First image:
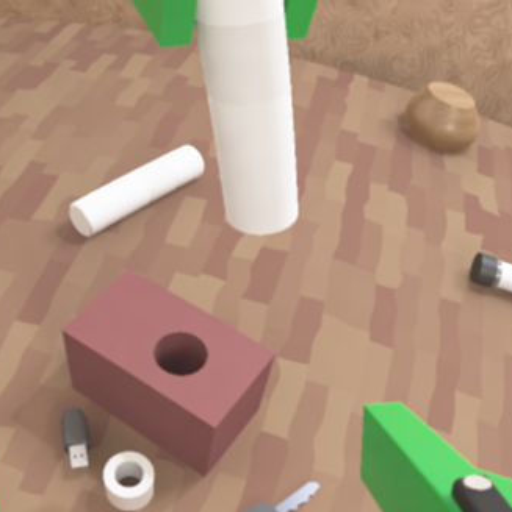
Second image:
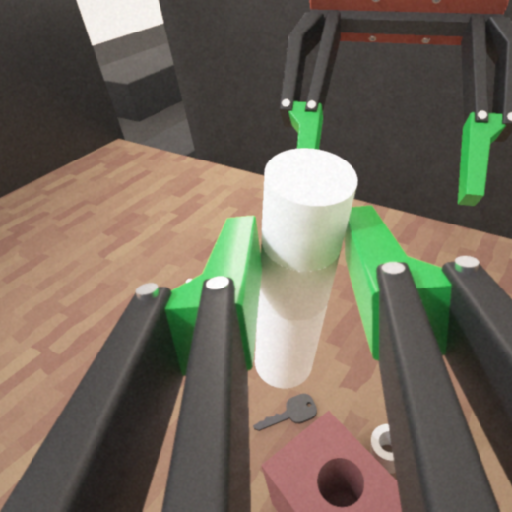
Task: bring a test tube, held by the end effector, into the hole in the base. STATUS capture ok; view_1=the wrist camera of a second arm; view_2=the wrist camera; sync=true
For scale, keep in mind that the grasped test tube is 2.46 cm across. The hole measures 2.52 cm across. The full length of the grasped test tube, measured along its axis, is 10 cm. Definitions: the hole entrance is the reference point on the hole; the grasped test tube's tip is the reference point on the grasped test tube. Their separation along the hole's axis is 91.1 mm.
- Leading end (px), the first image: (262, 214)
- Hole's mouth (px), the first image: (180, 353)
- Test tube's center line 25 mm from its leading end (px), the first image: (256, 154)
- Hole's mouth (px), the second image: (340, 481)
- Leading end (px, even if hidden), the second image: (283, 362)
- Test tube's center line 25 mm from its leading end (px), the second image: (288, 330)
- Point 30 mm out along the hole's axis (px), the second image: (339, 454)
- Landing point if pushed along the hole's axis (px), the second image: (299, 462)
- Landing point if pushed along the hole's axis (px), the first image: (232, 362)

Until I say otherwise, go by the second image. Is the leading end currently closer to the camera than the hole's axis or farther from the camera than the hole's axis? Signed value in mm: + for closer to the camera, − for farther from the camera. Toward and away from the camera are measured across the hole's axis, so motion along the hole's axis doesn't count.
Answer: -11.9

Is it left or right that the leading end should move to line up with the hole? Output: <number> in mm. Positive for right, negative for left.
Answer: 21.2

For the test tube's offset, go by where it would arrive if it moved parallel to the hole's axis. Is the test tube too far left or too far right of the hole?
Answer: left

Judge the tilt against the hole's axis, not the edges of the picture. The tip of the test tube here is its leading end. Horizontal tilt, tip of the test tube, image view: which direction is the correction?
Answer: Right

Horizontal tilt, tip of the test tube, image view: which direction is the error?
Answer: Left

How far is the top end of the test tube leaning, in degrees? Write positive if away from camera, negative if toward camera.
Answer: -8°

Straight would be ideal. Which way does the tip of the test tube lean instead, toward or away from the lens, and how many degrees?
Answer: Away from the lens, 8°
